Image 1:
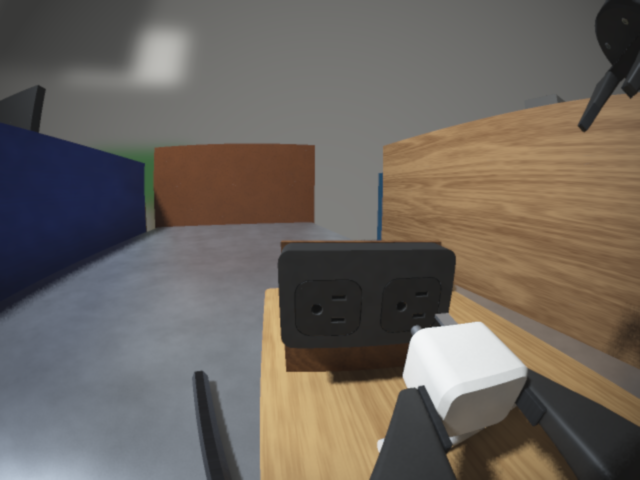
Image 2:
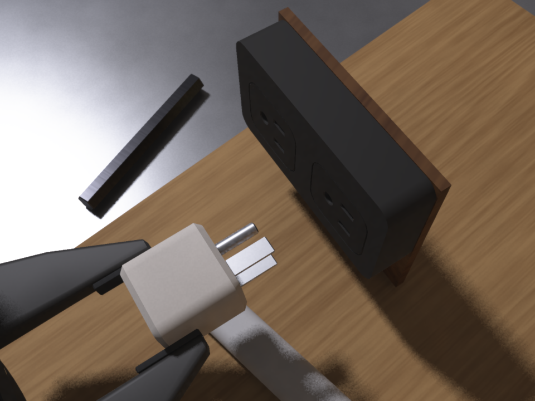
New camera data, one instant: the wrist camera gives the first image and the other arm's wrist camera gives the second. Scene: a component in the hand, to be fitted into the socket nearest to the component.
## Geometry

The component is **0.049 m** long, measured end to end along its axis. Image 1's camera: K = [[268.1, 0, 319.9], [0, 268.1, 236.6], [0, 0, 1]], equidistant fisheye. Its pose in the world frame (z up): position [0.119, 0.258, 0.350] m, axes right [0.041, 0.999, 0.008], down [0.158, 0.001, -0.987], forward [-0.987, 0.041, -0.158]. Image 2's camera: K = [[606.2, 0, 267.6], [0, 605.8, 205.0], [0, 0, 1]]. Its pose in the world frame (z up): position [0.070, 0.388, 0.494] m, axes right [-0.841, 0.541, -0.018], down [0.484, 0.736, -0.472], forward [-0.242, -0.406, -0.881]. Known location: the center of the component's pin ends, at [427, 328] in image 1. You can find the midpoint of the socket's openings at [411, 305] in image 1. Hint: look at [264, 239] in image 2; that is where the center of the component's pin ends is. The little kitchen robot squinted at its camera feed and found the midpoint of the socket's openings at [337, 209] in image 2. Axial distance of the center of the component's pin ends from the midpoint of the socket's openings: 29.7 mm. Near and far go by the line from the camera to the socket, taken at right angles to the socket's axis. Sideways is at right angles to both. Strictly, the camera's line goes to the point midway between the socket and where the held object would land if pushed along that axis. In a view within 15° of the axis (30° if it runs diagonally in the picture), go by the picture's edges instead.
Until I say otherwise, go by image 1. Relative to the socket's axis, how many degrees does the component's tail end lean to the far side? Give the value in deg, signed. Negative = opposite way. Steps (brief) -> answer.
Tip at [427, 328]
30 mm back along its center line: [458, 372]
If it were straight, that would be at [460, 367]
The difference has a component of 2.5 px to the far side
At about 1.77 px/mm, that's 2.5 / 1.77 = 1.4 mm
Its tail end leans asin(1.4 / 30) = 3° that way, so its tip points to the near side
Final answer: 3
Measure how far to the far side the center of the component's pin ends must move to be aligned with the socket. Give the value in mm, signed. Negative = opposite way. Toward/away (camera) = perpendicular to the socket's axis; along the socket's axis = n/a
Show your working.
Image 1: tip at [427, 328], socket at [411, 305]
Image 2: tip at [264, 239], socket at [337, 209]
Let g be the gap along the axis, d the offset away from image 1's camera, and s the offset to the right in image 1
s ≈ -1.2 mm
In image 1 it looks 12.4 mm out along the axis: 0.53 g + 0.85 d + 0.01 s = 12.4
In image 2 it looks 27.8 mm out along the axis: 0.94 g + 0.15 d - 0.3 s = 27.8
Solving: g = 29.8 mm, d = -4.0 mm
Final answer: 4.0
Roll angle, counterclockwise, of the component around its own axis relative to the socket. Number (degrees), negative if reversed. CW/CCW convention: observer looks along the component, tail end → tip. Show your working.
Across its tip, its midline runs from [410, 330] to [444, 326]
Matched to the socket, that would run from [410, 330] to [444, 326]
So it's rolled about 0°
Final answer: 0
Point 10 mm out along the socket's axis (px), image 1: [418, 313]
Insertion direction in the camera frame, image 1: [-0.04, -0.16, 0.99]
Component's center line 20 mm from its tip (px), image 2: [216, 268]
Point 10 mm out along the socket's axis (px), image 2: [314, 222]
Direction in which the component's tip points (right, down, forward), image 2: [0.84, -0.51, 0.17]
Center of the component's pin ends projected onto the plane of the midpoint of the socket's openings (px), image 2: [331, 199]
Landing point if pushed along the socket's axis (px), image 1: [405, 302]
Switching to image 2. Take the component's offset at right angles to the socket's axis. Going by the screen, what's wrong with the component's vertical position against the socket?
It's high
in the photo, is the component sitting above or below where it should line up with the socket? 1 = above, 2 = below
1
